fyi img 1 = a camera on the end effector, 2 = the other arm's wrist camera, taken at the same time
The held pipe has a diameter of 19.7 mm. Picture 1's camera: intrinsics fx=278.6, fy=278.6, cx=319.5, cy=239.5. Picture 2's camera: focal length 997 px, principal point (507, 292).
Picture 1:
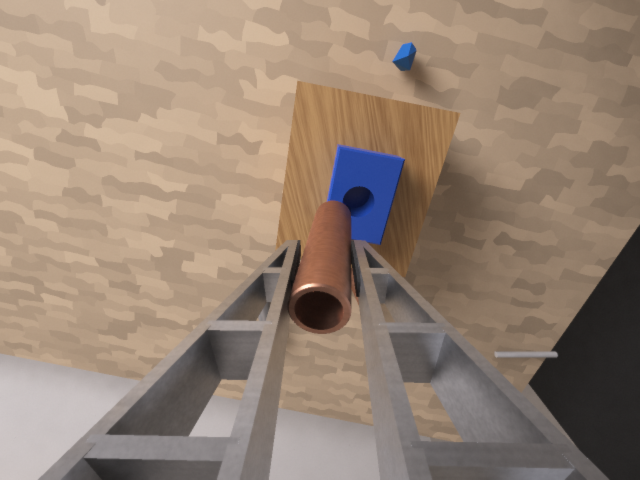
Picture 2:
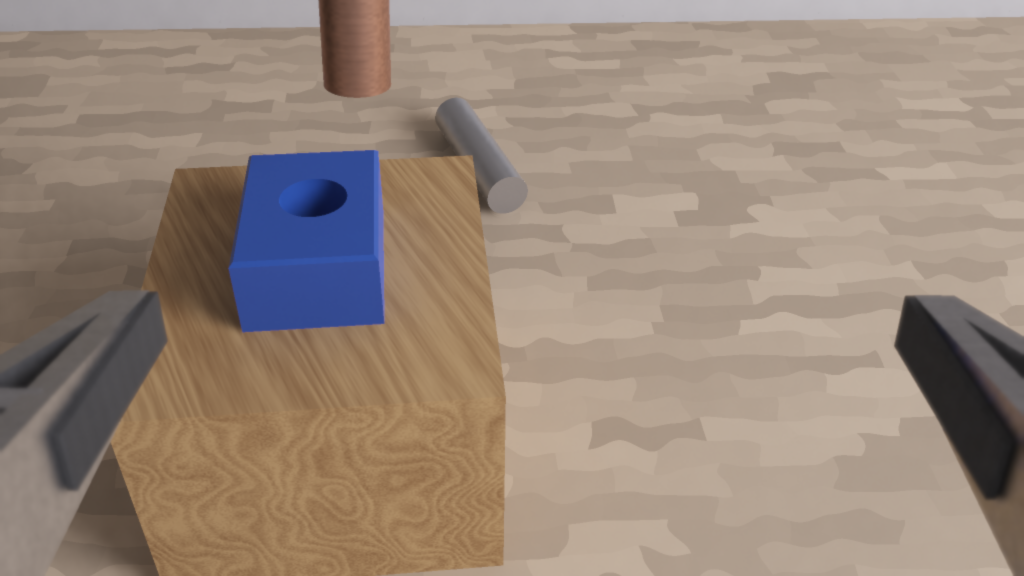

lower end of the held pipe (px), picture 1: (333, 217)
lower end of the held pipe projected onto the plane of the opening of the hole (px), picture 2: (367, 190)
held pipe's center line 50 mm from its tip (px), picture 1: (325, 266)
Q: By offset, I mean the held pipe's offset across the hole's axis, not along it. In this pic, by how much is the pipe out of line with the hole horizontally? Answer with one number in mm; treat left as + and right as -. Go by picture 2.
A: -17 mm
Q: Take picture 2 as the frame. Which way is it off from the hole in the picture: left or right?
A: Right
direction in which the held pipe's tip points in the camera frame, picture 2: [-0.05, 0.82, 0.57]
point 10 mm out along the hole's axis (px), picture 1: (359, 206)
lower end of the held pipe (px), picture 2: (357, 84)
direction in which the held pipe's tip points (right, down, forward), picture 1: [0.10, -0.45, 0.89]
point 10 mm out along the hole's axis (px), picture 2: (309, 170)
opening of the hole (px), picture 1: (358, 202)
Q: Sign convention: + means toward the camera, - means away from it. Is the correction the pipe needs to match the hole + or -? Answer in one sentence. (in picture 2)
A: The correction is +.
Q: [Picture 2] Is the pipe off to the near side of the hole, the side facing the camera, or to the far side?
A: far
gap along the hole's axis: 37 mm
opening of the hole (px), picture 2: (313, 197)
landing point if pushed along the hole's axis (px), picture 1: (332, 201)
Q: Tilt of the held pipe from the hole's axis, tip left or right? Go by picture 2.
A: left
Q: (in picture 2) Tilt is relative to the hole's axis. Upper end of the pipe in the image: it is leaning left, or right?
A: right
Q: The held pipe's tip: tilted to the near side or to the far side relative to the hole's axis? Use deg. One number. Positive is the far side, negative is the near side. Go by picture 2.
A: -5
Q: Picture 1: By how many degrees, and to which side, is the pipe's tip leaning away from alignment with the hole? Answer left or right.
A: 3 degrees, right
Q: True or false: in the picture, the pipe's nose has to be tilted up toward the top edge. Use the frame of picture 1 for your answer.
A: False
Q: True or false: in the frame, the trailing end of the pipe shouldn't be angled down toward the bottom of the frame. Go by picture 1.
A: True
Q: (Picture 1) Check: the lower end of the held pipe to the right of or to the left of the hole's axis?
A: left
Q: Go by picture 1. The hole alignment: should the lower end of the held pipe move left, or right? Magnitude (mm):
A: right, 17 mm
